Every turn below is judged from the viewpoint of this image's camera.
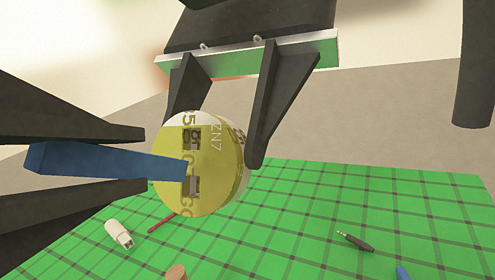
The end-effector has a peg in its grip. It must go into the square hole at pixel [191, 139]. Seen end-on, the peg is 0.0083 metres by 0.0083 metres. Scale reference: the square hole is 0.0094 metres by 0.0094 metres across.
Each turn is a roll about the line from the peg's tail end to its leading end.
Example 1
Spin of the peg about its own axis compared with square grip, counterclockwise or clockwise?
clockwise
